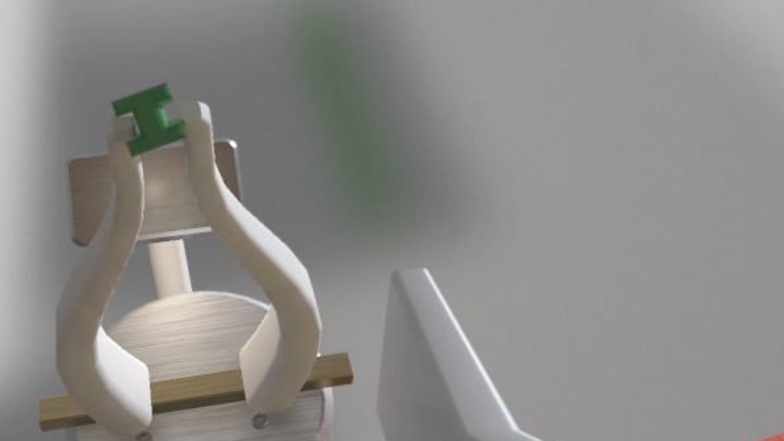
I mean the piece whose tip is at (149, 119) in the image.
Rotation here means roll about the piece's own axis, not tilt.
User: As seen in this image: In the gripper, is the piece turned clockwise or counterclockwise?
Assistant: Counterclockwise
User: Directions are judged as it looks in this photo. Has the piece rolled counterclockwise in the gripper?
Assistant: Yes
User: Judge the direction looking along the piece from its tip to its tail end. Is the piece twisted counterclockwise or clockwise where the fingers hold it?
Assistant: Counterclockwise
